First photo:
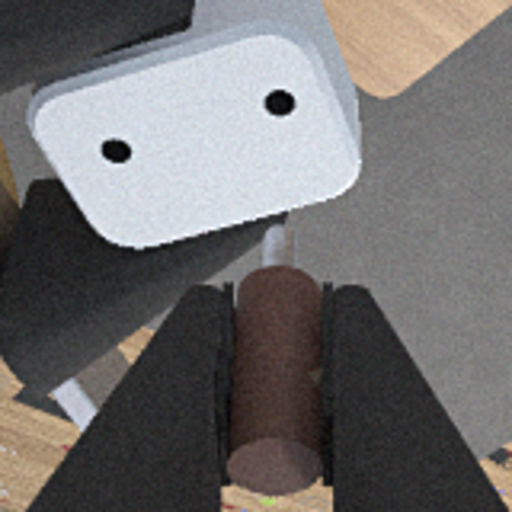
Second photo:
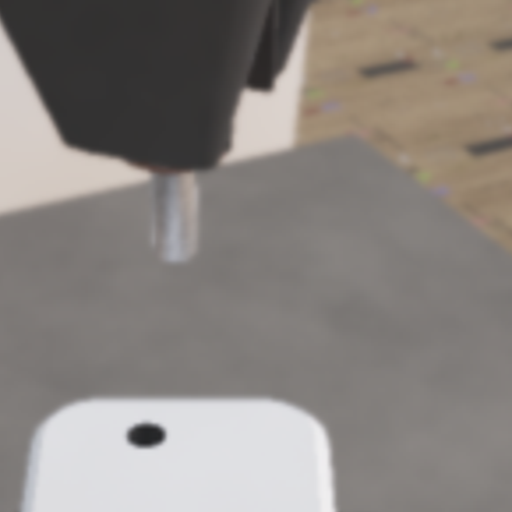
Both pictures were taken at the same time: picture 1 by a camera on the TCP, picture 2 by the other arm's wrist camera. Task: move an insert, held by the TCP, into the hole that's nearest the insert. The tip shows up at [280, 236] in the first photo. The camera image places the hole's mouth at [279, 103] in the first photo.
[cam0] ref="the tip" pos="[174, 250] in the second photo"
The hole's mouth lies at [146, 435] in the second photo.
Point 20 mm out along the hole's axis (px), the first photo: [277, 197]
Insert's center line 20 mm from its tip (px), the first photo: [277, 351]
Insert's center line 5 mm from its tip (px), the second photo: [173, 203]
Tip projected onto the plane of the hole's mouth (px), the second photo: [179, 440]
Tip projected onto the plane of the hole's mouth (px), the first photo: [283, 125]

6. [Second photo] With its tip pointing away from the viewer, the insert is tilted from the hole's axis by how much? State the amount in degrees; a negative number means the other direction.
0

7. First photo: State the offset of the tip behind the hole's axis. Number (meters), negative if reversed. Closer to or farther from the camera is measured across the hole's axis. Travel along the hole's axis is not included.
0.004
